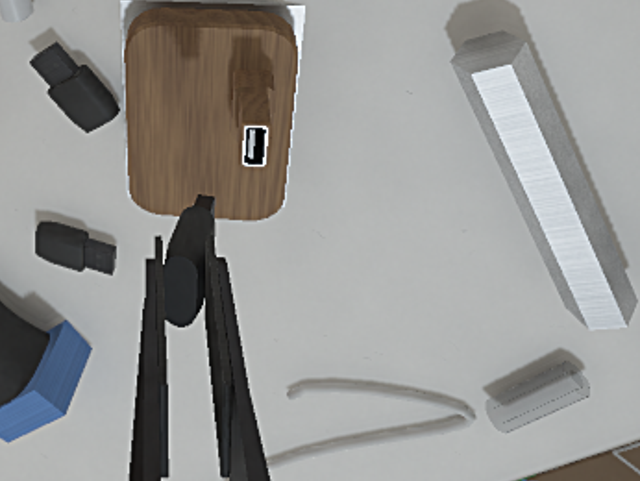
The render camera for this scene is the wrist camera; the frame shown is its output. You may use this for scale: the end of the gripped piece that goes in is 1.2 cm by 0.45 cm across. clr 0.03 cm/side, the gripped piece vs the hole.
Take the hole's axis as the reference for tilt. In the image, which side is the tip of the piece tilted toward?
Right
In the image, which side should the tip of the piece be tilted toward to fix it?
Left
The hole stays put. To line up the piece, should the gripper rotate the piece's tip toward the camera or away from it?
Rotate the tip 19° toward the camera.
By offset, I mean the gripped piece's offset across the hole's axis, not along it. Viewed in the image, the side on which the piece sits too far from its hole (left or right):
Left
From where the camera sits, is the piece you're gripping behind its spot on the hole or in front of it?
Behind
